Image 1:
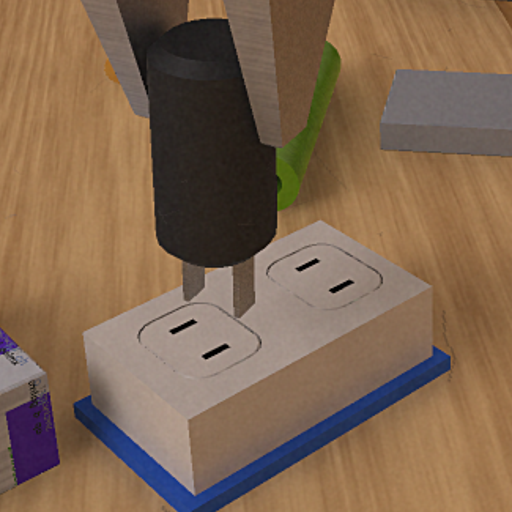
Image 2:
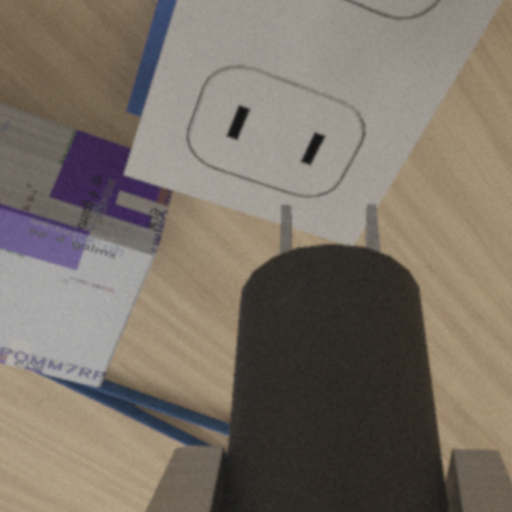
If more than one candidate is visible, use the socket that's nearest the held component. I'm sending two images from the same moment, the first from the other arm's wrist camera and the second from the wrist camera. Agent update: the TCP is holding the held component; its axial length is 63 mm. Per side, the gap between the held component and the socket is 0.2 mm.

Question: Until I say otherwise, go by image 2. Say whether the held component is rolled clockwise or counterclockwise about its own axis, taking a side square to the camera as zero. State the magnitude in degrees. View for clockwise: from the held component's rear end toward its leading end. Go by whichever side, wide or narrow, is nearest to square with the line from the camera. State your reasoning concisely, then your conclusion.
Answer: Across its leading end, its midline runs from [282, 218] to [375, 218]
Square to the camera, that would run from [282, 219] to [375, 217]
So it's rolled about 1° clockwise
=> clockwise, 1 deg
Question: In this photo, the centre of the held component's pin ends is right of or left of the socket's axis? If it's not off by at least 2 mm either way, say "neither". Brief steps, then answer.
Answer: Leading end at [328, 218], socket at [276, 136]
Gap along the axis ≈ 15.0 mm
Pushed straight in, it lands at [331, 157]
Its miss has a component of 57.1 px right
Scale that way ≈ 6.15 px/mm
Offset = 57.1 / 6.15 = 9.3 mm
=> right
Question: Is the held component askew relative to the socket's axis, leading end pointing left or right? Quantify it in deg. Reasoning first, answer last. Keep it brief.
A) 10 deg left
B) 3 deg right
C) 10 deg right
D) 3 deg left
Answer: Leading end at [328, 218]
30 mm back along its center line: [333, 378]
If it were straight, that would be at [322, 378]
The difference has a component of 10.8 px right
At about 7.93 px/mm, that's 10.8 / 7.93 = 1.4 mm
Its rear end leans asin(1.4 / 30) = 3° that way, so its leading end points left
=> D
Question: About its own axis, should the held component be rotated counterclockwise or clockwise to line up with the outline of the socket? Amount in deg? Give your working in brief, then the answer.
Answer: Across its leading end, its midline runs from [282, 218] to [375, 218]
Matched to the socket, that would run from [284, 205] to [371, 230]
So it's rolled about 22° counterclockwise
=> clockwise, 22 deg
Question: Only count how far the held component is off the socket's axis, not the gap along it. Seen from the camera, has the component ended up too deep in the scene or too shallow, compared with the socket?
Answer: Too deep
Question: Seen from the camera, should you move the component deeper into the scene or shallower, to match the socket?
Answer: Shallower
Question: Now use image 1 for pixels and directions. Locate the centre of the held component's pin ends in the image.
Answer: [219, 302]
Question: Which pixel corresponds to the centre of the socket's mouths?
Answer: [199, 338]
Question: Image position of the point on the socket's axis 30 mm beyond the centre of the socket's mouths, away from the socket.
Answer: [189, 225]
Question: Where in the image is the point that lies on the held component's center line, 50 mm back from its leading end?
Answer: [213, 97]
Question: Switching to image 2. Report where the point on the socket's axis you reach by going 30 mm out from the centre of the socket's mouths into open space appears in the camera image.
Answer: [259, 269]
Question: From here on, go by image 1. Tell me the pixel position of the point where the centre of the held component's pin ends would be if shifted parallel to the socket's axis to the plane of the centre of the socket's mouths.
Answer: [223, 359]
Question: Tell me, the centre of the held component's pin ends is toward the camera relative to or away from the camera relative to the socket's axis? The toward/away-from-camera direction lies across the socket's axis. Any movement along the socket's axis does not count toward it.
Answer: toward
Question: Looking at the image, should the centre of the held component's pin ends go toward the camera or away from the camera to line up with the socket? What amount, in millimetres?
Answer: away, 8.5 mm
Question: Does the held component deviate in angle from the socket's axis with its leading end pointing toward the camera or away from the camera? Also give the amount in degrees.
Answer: away, 1 deg
